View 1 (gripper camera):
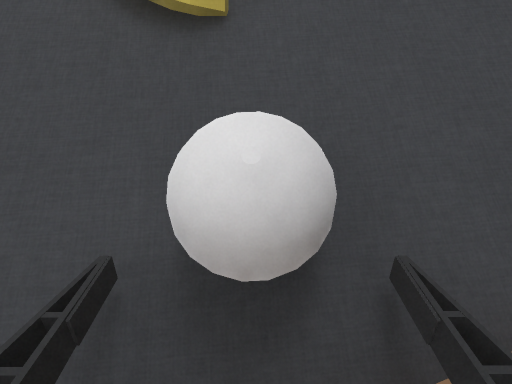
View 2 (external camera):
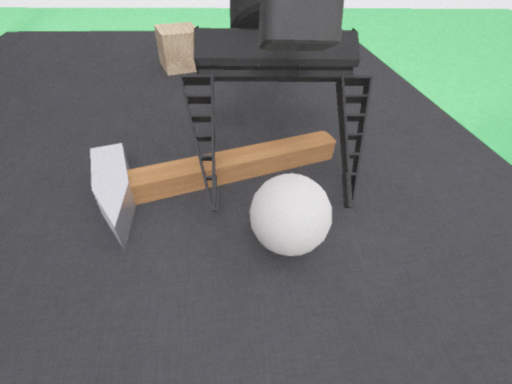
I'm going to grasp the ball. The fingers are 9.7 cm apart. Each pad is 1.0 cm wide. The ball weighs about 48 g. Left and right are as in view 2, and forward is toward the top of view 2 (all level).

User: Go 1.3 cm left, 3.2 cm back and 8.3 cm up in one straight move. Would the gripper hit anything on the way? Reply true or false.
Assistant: false
